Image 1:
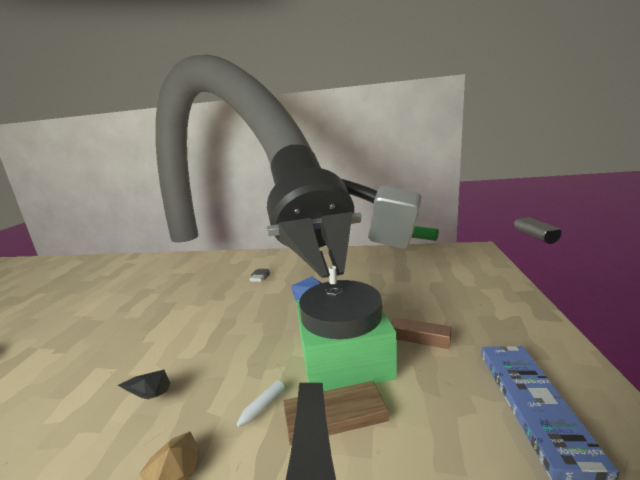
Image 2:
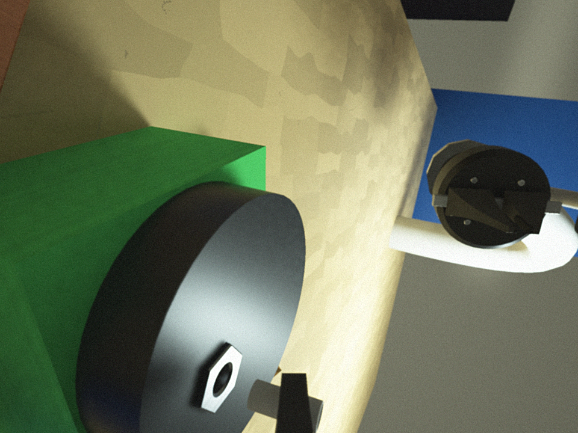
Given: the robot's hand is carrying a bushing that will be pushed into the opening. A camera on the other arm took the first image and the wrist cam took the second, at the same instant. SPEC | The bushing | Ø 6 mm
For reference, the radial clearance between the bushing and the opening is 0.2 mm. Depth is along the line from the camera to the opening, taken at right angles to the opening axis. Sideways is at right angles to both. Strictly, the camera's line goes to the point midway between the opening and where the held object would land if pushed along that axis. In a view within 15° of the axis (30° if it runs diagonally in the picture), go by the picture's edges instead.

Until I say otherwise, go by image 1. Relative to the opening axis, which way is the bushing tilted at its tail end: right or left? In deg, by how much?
1 deg right
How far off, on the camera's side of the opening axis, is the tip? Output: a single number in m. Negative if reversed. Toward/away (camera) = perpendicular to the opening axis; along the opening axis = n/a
+0.0001
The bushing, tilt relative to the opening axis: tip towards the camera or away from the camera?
Away
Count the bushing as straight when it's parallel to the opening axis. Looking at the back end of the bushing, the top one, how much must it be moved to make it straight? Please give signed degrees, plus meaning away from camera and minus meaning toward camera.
+6°
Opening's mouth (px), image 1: [334, 289]
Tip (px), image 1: [333, 282]
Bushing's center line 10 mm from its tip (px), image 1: [332, 272]
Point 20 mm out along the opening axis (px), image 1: [332, 268]
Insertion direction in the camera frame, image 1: [0.09, 0.94, 0.33]
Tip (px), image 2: [253, 394]
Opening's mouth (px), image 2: [223, 379]
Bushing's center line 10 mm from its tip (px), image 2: [298, 409]
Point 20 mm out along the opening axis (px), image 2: [308, 419]
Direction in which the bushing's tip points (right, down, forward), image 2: [-0.94, -0.18, 0.28]
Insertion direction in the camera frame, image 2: [-0.90, -0.23, 0.37]
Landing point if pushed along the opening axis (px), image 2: [223, 380]
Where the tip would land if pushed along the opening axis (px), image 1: [333, 290]
